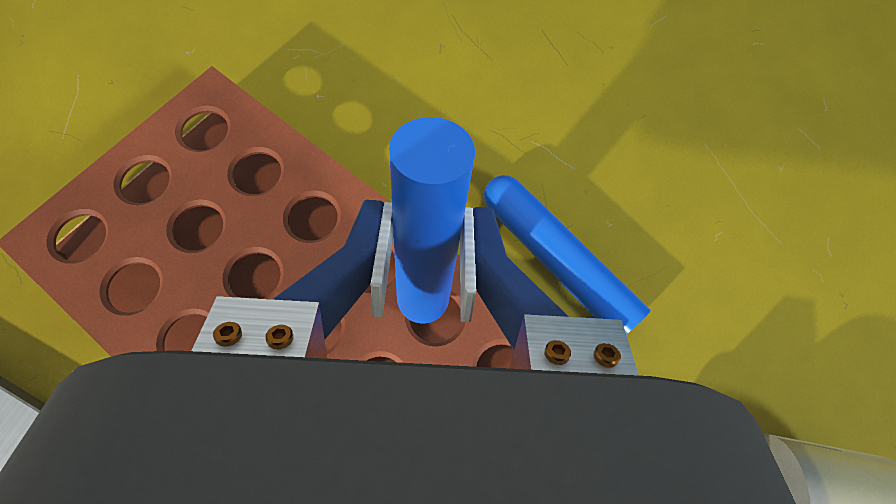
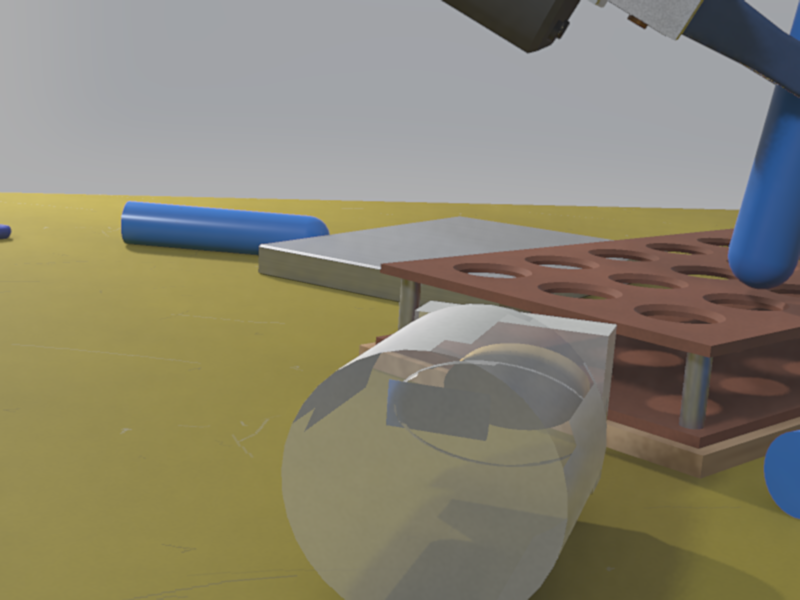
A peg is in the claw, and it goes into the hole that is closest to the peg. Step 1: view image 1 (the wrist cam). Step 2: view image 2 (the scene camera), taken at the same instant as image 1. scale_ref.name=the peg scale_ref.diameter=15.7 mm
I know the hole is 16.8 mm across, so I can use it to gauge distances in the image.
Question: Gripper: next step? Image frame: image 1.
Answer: Tilt the peg's top 2.3° to the left and 8.3° toward the bottom of the picture, pivoting on its tip. Move the peg 4 mm to the right and 2 mm toward the bottom of the picture. Then guide it straight in.
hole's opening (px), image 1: (435, 315)
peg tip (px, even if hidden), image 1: (422, 307)
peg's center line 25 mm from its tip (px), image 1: (424, 271)
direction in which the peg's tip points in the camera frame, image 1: [-0.06, 0.47, 0.88]
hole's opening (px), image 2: (745, 301)
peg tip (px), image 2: (753, 287)
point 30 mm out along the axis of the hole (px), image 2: (762, 171)
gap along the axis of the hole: 3 mm
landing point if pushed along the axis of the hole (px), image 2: (752, 299)
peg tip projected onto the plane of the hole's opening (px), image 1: (422, 309)
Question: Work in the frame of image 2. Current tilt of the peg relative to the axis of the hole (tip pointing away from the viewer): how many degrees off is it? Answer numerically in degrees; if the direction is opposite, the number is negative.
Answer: 0.8
